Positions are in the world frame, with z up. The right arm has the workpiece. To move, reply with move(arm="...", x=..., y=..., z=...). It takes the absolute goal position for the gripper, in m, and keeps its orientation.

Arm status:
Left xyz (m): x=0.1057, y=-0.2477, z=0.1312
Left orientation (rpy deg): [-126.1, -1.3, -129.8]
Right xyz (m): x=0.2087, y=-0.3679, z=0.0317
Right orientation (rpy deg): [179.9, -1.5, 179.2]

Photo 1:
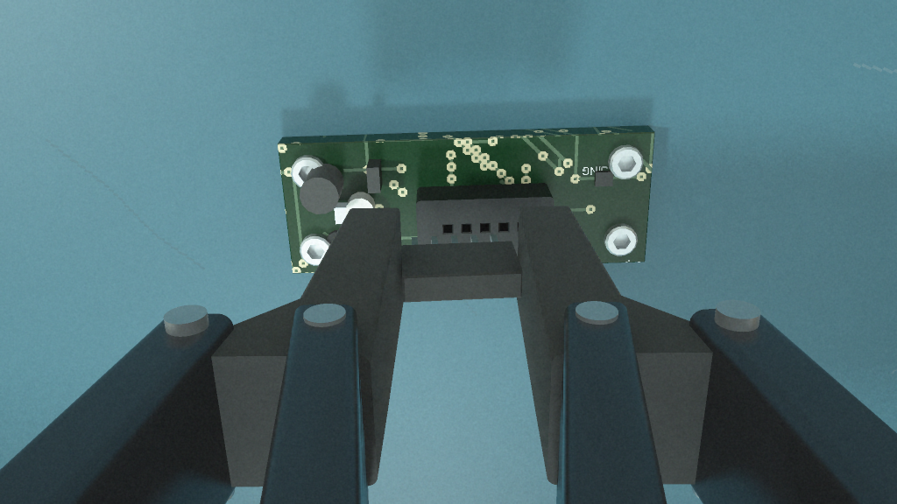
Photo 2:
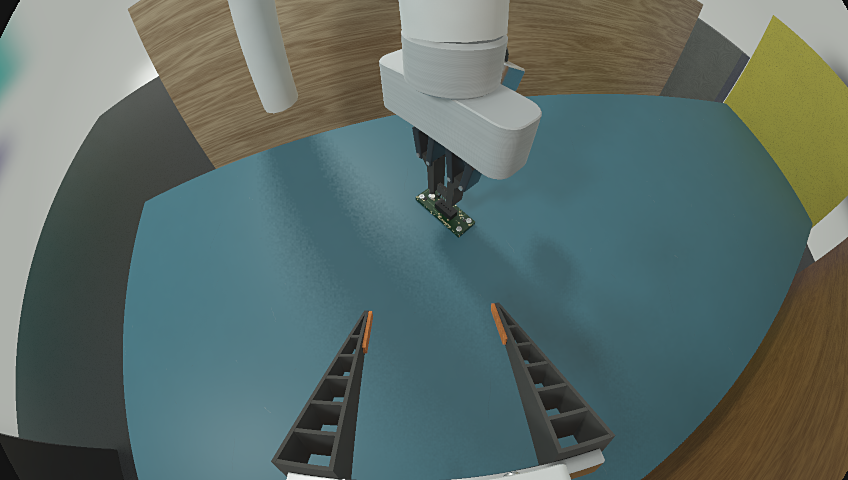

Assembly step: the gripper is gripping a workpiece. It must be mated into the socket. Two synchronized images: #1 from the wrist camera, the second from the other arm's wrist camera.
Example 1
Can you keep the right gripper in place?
move(arm="right", x=0.2087, y=-0.3679, z=0.0317)
